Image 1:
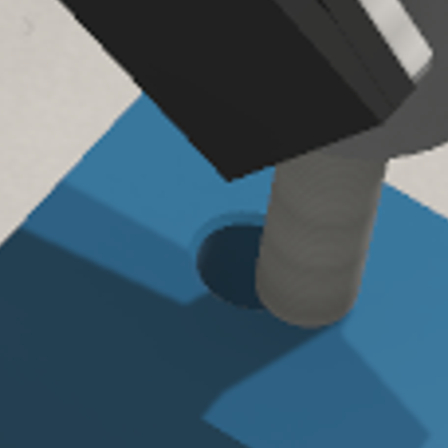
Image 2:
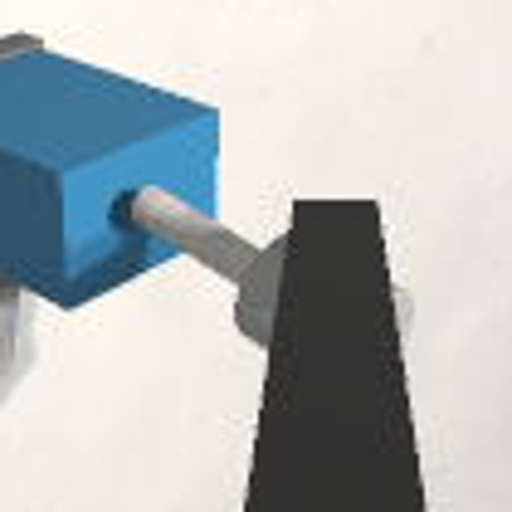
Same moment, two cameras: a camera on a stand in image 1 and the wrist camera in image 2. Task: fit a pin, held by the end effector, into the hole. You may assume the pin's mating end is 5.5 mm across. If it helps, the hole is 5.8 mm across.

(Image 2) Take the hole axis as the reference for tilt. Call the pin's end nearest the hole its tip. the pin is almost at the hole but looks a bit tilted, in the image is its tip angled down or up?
its tip is angled up.
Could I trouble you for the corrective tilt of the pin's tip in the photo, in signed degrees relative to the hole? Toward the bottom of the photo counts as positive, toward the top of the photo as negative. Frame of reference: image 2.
+7°
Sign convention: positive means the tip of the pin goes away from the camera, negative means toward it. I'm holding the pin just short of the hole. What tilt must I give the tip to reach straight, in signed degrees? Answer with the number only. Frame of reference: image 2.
6
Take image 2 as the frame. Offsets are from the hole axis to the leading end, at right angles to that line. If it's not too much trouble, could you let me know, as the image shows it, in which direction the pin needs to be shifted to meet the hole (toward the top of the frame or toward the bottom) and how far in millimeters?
Toward the bottom of the frame, 2 mm
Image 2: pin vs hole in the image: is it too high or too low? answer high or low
high
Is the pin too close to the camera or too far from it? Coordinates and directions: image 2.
Too far
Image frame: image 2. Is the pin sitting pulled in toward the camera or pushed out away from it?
Pushed out away from the camera, 3 mm.
